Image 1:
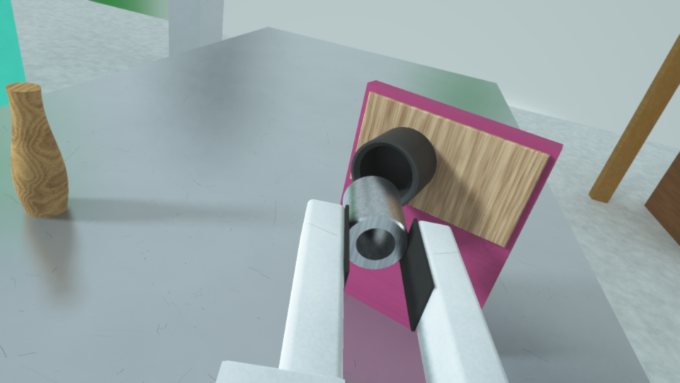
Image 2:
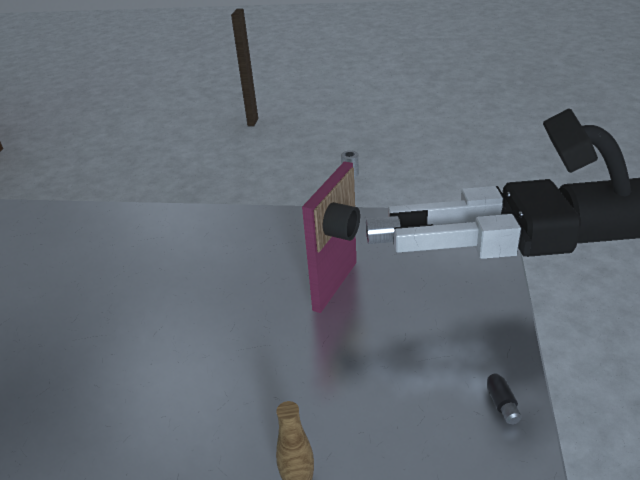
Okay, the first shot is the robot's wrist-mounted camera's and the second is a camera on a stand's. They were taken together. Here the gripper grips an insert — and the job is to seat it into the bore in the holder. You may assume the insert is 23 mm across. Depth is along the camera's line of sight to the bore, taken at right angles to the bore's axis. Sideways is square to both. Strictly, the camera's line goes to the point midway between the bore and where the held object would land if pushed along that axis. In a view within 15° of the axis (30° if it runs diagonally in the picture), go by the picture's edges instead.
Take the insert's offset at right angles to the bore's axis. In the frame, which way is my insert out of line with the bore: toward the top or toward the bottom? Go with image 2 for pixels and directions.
bottom

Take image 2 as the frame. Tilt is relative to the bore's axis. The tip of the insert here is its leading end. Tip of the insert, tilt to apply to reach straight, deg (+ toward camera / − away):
-24°

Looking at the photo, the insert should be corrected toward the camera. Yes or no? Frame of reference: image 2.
Yes

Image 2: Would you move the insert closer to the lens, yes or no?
Yes

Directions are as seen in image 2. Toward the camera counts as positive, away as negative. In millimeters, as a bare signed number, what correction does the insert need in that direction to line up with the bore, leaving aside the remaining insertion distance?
5.7

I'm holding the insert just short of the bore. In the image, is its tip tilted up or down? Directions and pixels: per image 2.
Down
